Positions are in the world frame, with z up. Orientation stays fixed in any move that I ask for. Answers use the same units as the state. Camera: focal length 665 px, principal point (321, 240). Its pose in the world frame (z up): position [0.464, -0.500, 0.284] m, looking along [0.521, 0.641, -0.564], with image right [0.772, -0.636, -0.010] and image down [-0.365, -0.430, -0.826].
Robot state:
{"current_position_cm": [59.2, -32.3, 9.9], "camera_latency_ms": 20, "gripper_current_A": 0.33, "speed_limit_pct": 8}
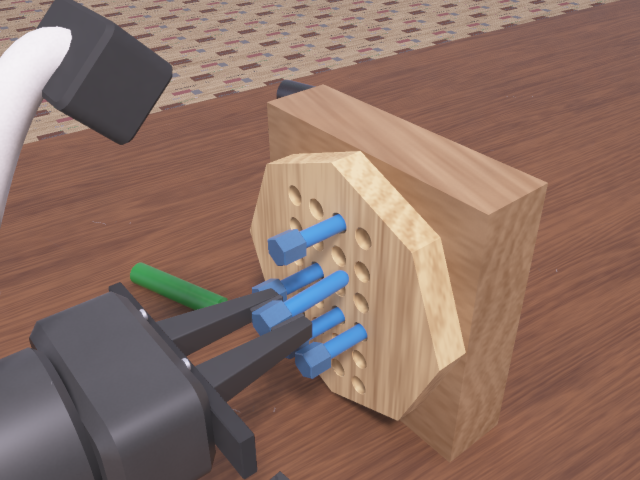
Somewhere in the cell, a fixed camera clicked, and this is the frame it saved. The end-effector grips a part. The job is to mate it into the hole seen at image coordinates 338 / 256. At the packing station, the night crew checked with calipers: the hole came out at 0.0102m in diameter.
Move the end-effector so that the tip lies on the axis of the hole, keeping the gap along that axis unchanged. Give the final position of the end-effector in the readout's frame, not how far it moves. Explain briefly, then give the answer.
Now at [59.2, -32.3, 9.9]
Move by [0.0, 1.3, 0.1]
x: 59.2 + 0.0 = 59.2
y: -32.3 + 1.3 = -31.0
z: 9.9 + 0.1 = 10.0
Answer: [59.2, -31.0, 10.0]
